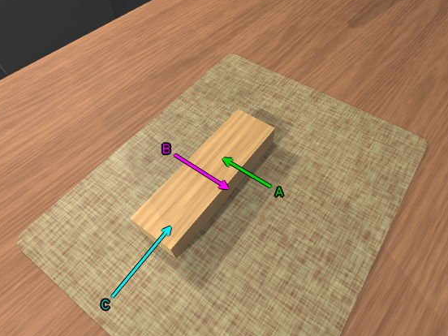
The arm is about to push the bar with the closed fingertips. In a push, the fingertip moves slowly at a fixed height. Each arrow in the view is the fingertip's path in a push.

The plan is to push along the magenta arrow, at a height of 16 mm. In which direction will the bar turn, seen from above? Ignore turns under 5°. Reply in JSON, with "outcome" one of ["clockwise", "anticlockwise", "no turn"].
{"outcome": "anticlockwise"}
